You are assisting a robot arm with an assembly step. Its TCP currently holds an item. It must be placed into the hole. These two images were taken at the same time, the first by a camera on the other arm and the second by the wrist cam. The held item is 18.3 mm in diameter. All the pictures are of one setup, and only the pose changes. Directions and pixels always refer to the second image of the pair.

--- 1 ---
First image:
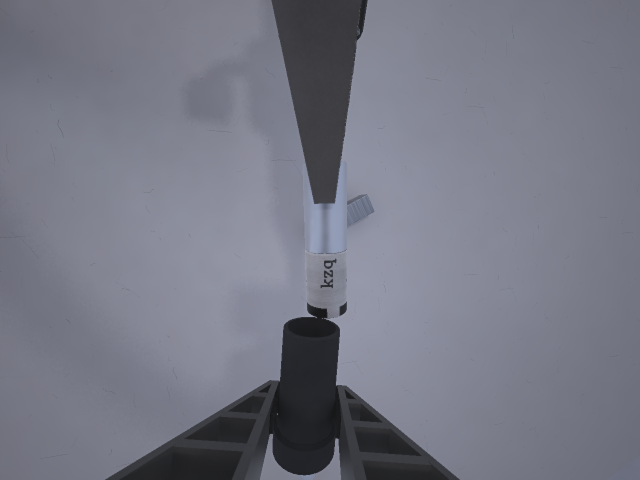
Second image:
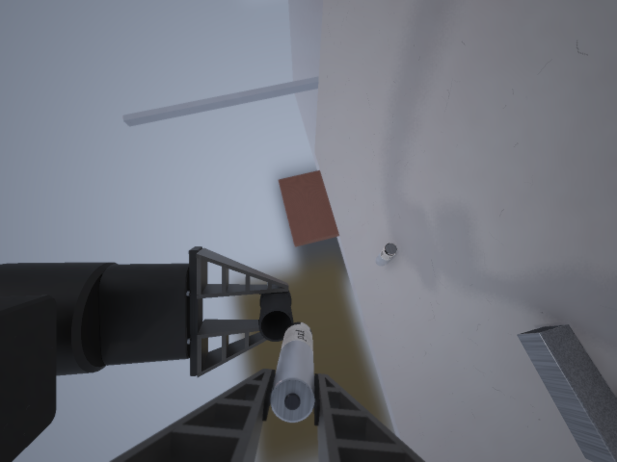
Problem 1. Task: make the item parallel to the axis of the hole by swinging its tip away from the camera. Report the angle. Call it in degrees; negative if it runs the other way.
-6
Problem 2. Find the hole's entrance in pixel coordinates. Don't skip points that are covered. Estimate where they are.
(276, 325)
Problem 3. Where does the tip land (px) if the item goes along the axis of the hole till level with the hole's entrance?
(298, 333)

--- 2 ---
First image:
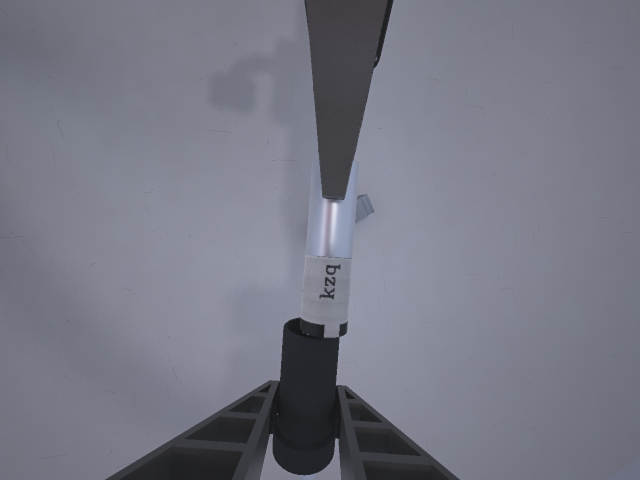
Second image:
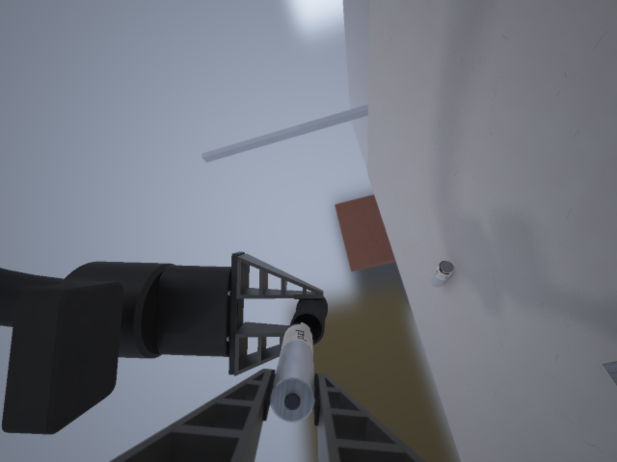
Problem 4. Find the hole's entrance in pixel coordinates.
(306, 328)
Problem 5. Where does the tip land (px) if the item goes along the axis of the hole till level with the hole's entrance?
(298, 335)
